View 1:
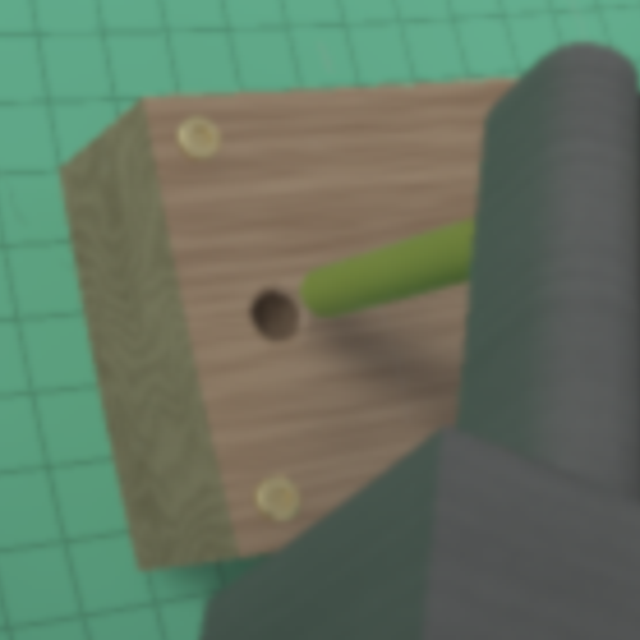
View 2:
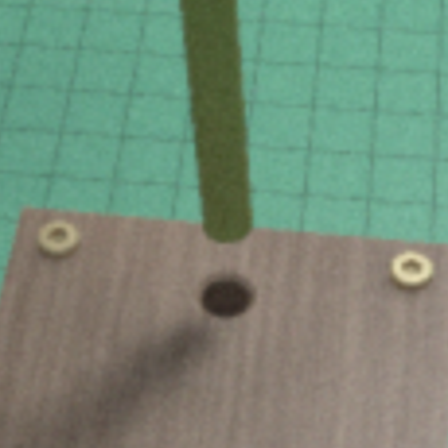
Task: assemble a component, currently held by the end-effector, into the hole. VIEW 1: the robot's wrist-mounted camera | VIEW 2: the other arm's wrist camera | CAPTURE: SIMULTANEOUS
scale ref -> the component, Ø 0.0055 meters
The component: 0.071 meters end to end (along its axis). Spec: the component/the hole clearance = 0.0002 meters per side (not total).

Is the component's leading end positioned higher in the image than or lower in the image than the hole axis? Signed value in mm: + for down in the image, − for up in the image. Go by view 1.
0.0
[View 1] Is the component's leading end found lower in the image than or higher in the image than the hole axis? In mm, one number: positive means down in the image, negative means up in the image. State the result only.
0.0
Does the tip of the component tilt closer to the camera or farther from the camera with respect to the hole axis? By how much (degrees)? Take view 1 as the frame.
farther, 4.3 deg
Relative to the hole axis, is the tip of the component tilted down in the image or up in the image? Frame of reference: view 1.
up
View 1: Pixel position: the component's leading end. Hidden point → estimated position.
(324, 292)
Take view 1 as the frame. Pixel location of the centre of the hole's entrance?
(278, 314)
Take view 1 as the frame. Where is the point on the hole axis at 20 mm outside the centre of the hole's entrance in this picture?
(360, 276)
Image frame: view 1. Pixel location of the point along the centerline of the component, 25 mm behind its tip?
(435, 261)
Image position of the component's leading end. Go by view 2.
(228, 226)
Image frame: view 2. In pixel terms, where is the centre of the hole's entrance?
(225, 295)
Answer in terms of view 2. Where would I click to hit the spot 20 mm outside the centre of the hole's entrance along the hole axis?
(229, 171)
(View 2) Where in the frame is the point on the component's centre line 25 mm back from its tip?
(211, 39)
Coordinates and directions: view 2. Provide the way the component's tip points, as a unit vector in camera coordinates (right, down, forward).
[0.10, 0.61, 0.79]
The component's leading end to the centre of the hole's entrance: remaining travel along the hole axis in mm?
11.7 mm
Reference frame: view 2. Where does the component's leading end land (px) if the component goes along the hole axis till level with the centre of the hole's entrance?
(226, 295)
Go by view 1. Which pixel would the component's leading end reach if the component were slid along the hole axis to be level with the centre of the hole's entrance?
(278, 314)
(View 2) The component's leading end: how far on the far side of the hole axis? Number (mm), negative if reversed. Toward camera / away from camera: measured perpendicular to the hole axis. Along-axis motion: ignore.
0.0
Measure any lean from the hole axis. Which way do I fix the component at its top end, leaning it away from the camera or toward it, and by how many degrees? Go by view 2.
Toward the camera, 3.4°
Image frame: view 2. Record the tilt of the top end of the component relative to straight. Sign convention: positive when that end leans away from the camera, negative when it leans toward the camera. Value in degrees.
3.4°
